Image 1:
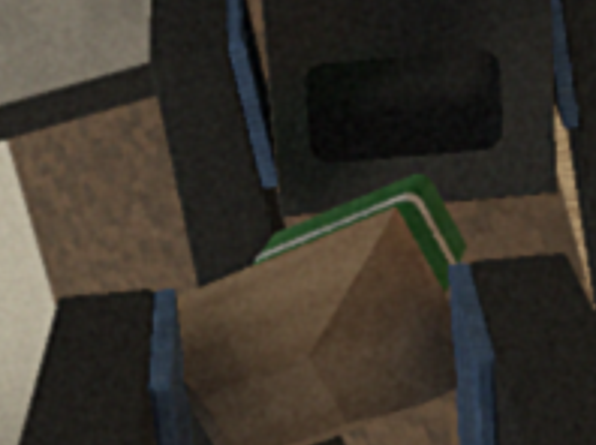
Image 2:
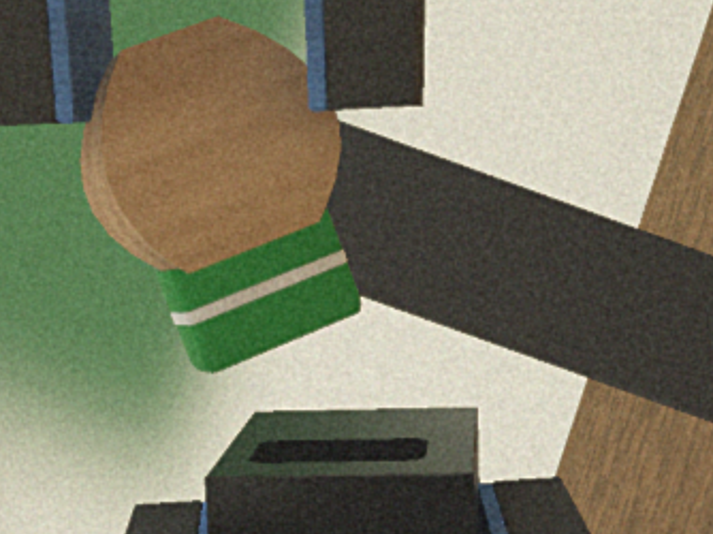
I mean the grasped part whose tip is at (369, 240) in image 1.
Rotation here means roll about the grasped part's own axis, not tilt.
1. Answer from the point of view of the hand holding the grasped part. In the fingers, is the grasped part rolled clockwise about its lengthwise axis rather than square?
no
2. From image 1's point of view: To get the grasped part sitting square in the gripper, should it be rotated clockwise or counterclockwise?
clockwise
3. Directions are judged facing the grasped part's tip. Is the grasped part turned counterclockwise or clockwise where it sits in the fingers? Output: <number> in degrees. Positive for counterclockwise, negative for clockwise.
-25.4
